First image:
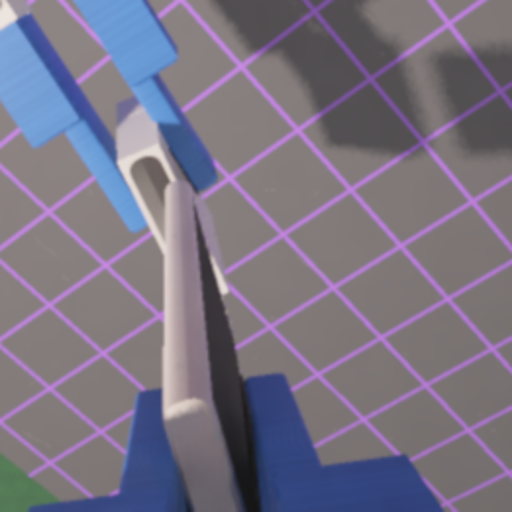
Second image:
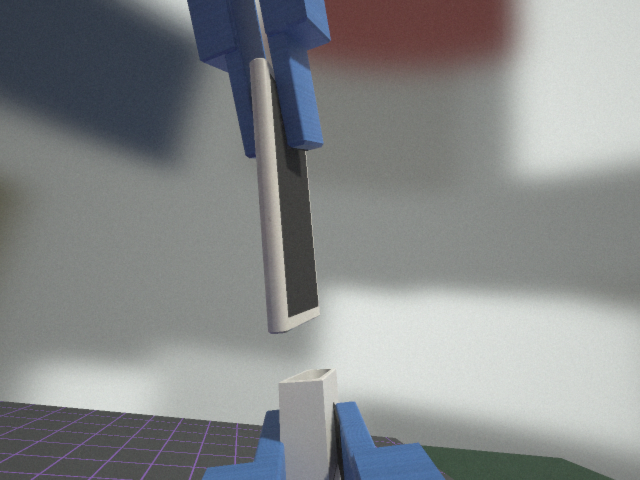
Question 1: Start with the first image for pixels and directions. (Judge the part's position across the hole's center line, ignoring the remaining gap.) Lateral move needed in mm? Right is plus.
-6 mm

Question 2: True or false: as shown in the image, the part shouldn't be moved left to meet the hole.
False

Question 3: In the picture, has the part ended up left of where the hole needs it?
No

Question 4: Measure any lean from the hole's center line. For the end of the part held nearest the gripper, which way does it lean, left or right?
left

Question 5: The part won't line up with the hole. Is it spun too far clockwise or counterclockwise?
It's spun 8° too far clockwise.

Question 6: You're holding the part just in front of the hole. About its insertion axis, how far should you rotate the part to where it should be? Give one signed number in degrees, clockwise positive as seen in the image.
-8°

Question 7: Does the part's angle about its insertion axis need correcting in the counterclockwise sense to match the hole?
Yes.

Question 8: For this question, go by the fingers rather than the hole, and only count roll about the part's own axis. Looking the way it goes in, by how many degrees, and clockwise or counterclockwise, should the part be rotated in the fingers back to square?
It should be rotated 10° clockwise back to square.

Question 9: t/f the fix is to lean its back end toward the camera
false

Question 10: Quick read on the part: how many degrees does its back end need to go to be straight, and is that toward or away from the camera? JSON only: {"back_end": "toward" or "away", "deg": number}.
{"back_end": "away", "deg": 10}
